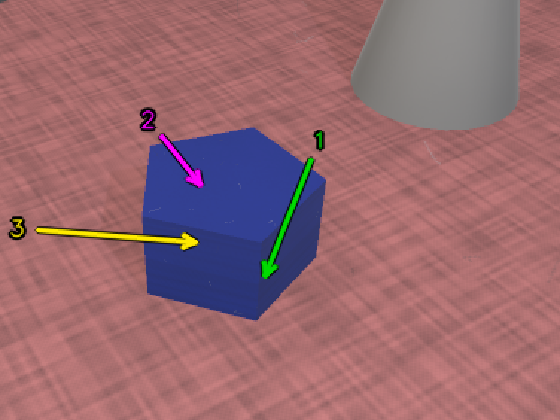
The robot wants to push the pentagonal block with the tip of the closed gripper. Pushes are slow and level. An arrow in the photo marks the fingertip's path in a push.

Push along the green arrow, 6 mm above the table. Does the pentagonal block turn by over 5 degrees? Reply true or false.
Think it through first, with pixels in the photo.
The push goes from (311, 160) to (265, 275).
In the photo, it goes mostly down.
The center of mass is at (225, 219). Projected to the push's height, it's at (224, 240).
The push's line passes right of the center of mass.
Pushing down, right of the center of mass, turns it clockwise.
Answer: true
